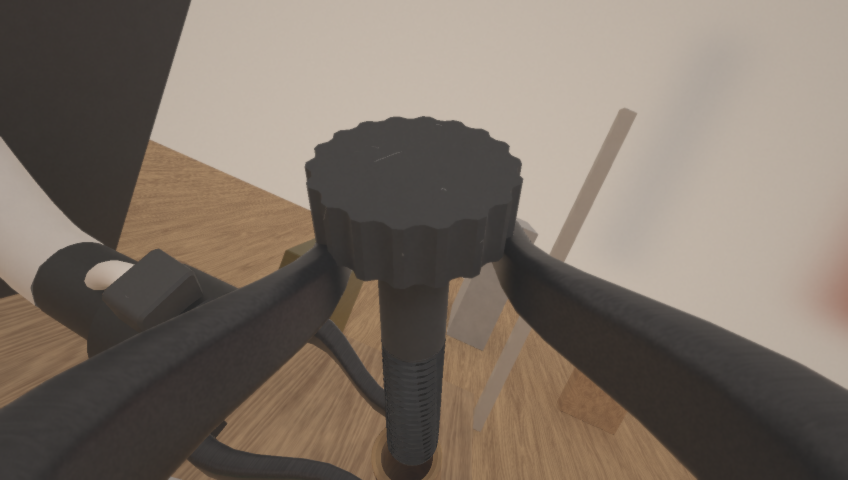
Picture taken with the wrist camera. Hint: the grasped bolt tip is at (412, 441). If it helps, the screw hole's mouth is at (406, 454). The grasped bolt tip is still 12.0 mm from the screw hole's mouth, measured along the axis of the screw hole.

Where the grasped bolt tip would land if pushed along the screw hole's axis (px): (413, 451)
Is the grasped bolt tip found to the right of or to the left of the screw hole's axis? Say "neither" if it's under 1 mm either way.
Right
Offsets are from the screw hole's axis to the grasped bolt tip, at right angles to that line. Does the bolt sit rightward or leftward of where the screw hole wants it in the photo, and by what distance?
Rightward, 2.9 mm
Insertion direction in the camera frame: [0.01, 0.65, 0.76]
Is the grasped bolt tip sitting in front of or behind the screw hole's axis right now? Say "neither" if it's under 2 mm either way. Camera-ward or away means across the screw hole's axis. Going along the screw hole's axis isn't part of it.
neither
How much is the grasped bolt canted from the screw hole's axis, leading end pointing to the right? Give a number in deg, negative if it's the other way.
-3
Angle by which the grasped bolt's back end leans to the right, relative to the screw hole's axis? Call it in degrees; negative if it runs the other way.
3
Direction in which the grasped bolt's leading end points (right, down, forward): [-0.02, 0.77, 0.64]
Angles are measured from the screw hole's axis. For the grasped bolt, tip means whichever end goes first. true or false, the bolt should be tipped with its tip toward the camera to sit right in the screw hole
false
